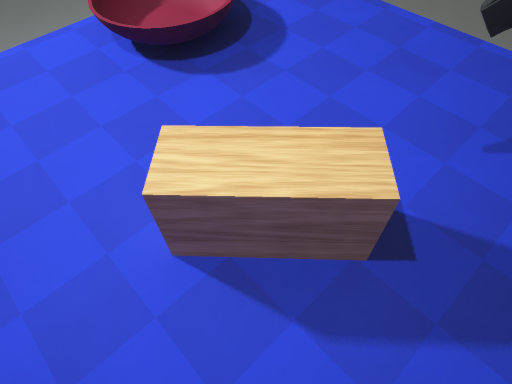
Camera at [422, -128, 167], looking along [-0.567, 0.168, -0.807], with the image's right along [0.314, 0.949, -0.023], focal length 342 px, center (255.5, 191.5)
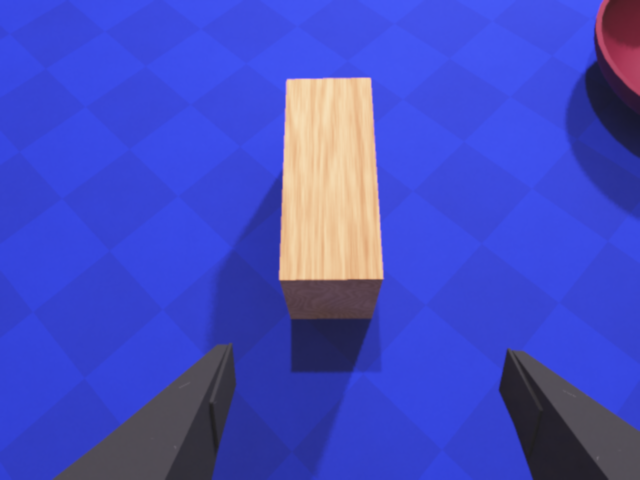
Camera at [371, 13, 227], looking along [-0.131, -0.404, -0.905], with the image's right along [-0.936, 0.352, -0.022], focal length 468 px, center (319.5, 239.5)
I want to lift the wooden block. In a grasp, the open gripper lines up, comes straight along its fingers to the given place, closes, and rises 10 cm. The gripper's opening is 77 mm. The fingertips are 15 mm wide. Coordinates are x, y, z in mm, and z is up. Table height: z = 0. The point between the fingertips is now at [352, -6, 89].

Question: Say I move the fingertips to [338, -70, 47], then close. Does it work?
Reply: Yes

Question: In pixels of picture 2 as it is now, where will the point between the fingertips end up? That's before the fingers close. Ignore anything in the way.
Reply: [332, 229]

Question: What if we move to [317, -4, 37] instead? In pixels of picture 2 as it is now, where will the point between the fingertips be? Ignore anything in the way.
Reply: [440, 362]

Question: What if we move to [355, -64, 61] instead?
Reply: [296, 239]
